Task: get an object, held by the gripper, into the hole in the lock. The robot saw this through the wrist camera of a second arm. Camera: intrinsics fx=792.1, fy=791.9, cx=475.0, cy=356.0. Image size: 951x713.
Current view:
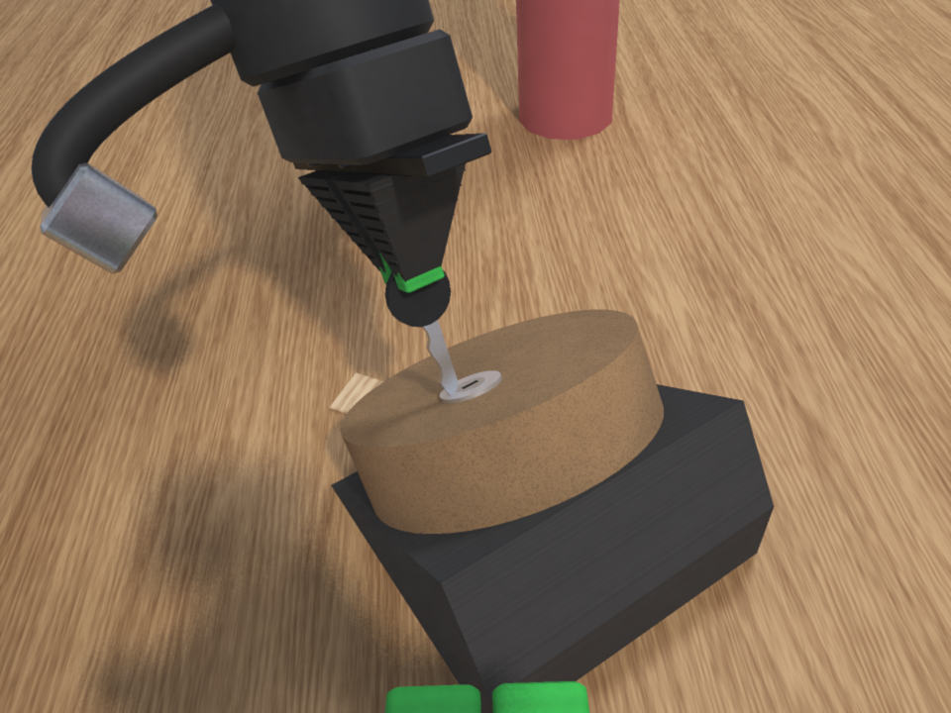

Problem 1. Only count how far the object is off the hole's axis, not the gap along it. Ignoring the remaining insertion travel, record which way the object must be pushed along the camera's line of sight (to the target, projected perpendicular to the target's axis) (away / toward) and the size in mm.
Away, 3.0 mm

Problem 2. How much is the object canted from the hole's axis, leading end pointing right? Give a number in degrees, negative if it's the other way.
-3

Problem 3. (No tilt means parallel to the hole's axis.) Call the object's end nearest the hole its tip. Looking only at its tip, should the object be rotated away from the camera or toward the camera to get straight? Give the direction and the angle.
Toward the camera, 8°

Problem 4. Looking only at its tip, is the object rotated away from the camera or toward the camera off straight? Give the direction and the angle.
Away from the camera, 8°
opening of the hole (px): x=469, y=384
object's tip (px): x=451, y=393
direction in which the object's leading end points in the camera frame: [0.28, 0.88, 0.38]

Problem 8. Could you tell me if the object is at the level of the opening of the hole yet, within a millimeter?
yes
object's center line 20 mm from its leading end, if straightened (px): x=433, y=347
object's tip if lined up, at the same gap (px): x=469, y=383
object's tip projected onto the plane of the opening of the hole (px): x=451, y=394
